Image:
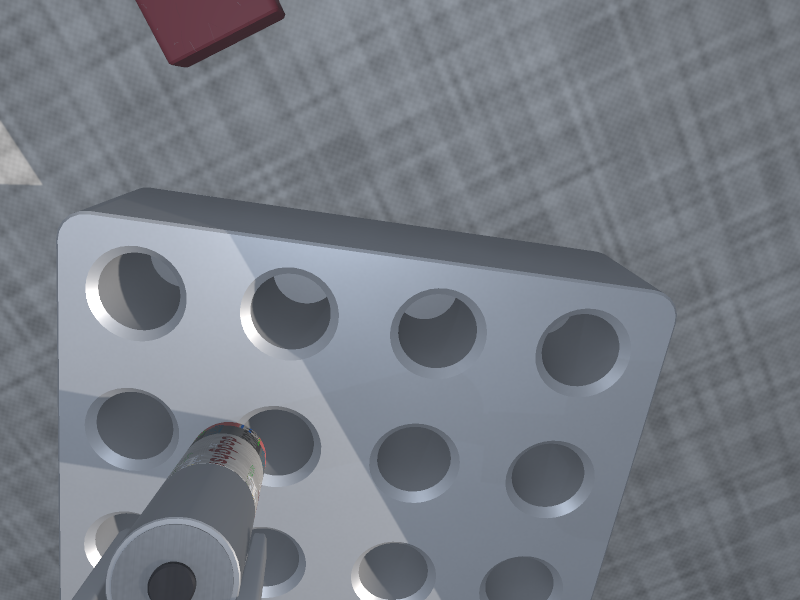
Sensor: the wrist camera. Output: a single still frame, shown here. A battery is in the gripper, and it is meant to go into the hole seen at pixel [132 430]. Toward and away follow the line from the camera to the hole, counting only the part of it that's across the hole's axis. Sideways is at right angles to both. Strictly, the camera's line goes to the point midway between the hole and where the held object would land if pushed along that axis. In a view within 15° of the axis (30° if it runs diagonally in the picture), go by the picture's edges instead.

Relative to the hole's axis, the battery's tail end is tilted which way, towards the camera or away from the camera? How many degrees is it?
18 deg towards
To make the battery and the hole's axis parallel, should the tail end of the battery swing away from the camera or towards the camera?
away
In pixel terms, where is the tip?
[227, 459]
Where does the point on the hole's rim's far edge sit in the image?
[116, 459]
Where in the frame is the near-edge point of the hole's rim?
[148, 400]
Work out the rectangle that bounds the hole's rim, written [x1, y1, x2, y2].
[93, 395, 170, 463]
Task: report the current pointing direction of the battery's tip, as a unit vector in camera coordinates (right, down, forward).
[-0.13, -0.01, 0.99]
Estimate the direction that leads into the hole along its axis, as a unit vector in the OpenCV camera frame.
[-0.02, -0.30, 0.95]
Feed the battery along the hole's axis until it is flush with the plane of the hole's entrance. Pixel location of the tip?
[231, 450]
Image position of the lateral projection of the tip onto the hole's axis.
[126, 438]
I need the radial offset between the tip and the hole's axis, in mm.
24.4
